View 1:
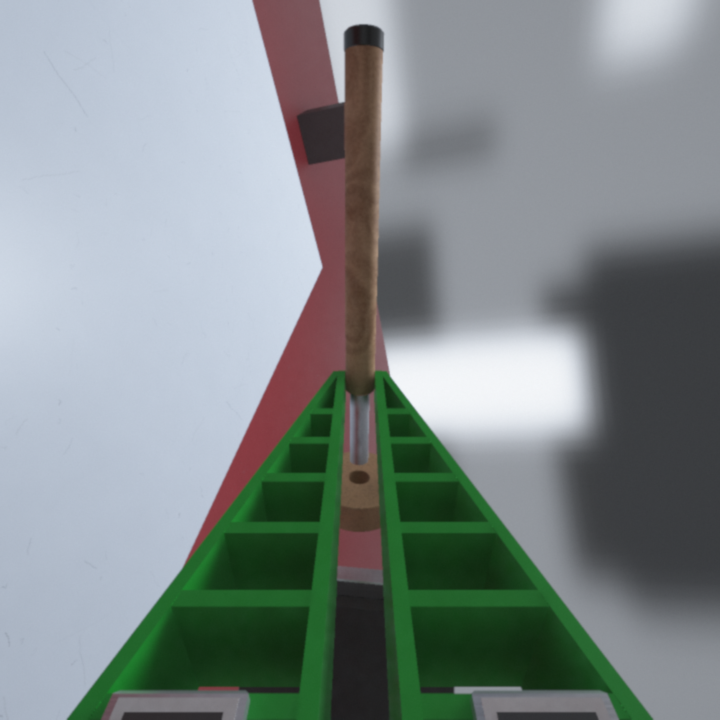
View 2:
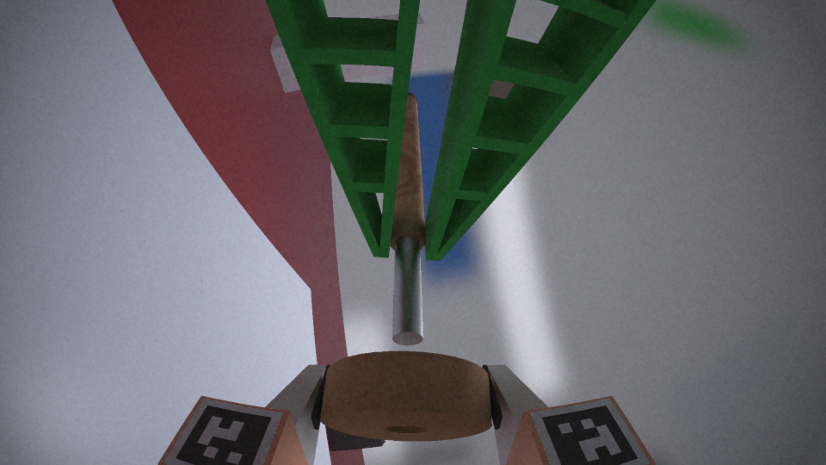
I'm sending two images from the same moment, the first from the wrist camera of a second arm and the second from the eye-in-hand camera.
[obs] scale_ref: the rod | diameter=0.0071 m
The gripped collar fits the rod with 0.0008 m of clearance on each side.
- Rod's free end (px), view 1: x=359, y=459
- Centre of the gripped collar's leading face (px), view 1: x=359, y=477
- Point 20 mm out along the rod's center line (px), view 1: x=358, y=501
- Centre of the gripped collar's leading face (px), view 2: x=407, y=382
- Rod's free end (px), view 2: x=407, y=339
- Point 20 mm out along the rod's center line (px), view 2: x=407, y=424
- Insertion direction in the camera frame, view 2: [0.00, -0.71, 0.70]
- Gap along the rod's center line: 9.8 mm
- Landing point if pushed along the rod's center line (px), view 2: x=407, y=343
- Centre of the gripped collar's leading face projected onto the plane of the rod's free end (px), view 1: x=359, y=456
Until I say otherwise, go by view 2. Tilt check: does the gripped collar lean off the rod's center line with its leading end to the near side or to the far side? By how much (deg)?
1° to the near side
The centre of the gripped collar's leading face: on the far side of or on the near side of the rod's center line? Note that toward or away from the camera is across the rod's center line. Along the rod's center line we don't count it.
Far side
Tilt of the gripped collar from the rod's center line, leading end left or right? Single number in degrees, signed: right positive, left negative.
2
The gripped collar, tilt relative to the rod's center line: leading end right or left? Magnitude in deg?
2° right
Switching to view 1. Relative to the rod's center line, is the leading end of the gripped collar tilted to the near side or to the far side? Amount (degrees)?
1° to the near side
